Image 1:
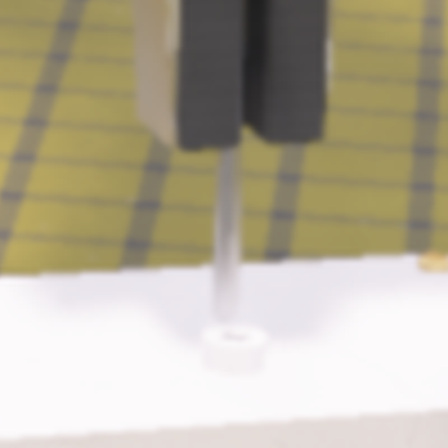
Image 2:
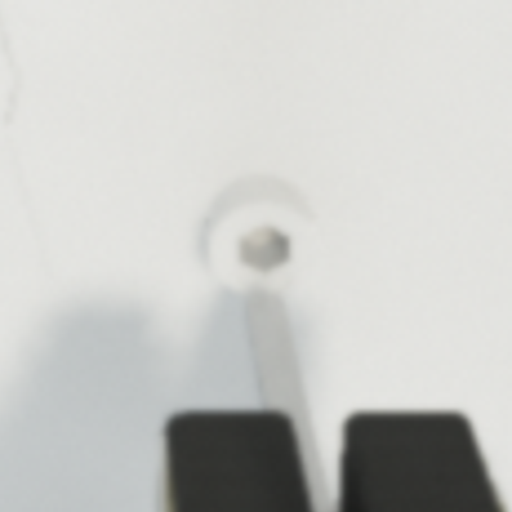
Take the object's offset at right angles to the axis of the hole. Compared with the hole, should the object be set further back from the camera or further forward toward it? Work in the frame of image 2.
Further forward
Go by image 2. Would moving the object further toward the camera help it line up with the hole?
Yes
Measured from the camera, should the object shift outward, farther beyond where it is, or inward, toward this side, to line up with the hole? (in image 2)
Inward
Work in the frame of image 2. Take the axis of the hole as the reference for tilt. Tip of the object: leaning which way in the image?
Left
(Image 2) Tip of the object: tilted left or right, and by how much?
Left by 2°
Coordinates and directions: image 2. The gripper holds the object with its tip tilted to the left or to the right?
The tip is tilted to the left.
